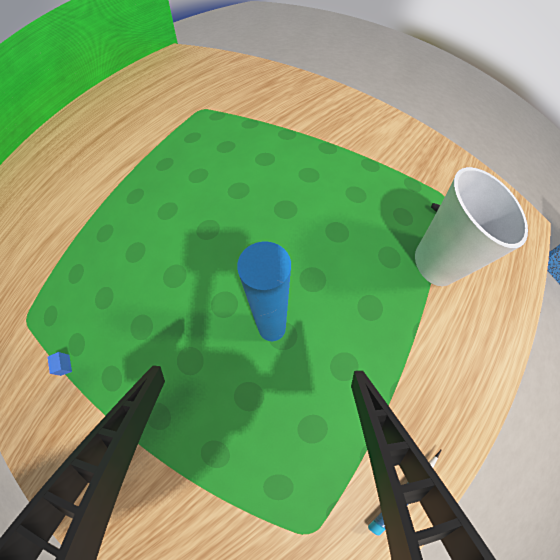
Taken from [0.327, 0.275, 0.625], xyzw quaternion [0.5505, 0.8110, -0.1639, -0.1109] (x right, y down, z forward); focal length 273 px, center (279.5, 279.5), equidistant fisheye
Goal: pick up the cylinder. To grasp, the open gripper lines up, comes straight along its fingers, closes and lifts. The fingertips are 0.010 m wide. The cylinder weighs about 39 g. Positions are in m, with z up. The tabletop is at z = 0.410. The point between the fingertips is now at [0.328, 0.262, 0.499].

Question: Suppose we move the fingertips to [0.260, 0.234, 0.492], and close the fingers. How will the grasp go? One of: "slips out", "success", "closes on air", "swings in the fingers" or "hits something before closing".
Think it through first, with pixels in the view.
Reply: Open fingertips: [182, 245] and [337, 245]
Their height above the table: 0.082 m
Way in: clear.
The fingers overlap it by 0.052 m from their tips.
Width at the pads: 0.022 m
Once gripped, the pads press on it head-on.
Weight: about 39 g
Center of mass: [269, 306]
The pads can hold that.
Answer: success

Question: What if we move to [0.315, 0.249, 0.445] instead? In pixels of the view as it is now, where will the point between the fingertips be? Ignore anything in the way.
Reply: [251, 356]

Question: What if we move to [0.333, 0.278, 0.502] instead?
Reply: [282, 404]

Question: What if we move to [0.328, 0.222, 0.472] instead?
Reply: [195, 353]

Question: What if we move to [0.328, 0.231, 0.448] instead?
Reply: [217, 363]

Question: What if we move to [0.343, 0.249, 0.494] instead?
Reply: [218, 397]

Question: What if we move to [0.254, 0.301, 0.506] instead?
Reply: [381, 266]

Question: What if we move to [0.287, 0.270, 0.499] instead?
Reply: [301, 307]

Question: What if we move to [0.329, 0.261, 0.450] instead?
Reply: [258, 383]
